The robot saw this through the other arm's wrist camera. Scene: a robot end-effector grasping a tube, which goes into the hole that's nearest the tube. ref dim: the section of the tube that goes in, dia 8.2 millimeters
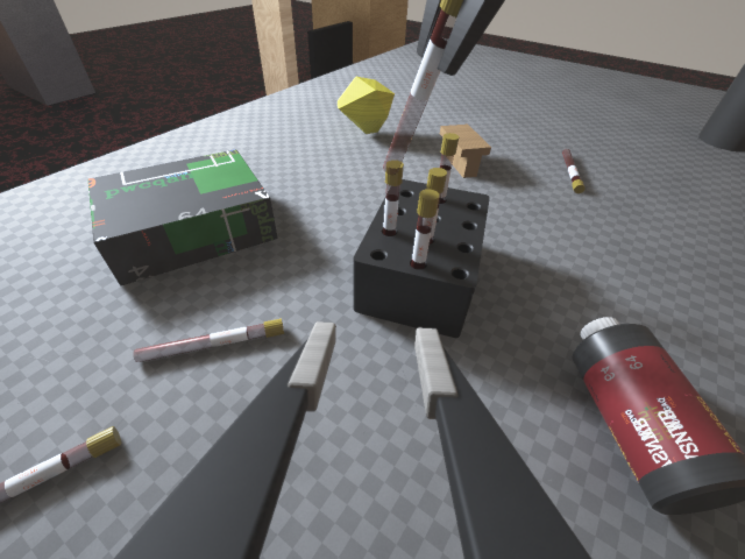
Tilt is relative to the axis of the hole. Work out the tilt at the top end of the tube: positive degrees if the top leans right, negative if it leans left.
+14°
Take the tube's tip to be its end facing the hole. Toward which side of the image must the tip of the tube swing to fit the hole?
Right
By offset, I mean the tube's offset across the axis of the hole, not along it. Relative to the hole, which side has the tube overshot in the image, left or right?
Right
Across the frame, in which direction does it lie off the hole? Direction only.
right
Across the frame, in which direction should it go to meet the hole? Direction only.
left
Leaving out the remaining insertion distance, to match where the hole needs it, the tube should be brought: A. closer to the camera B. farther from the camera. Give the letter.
A
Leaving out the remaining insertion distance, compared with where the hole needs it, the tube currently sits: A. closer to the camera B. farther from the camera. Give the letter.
B
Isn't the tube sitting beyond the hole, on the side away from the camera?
Yes
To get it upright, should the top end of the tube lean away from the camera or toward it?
away
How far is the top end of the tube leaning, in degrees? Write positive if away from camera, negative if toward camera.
-13°
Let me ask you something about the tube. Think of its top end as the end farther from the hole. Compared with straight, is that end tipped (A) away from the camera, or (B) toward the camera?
B
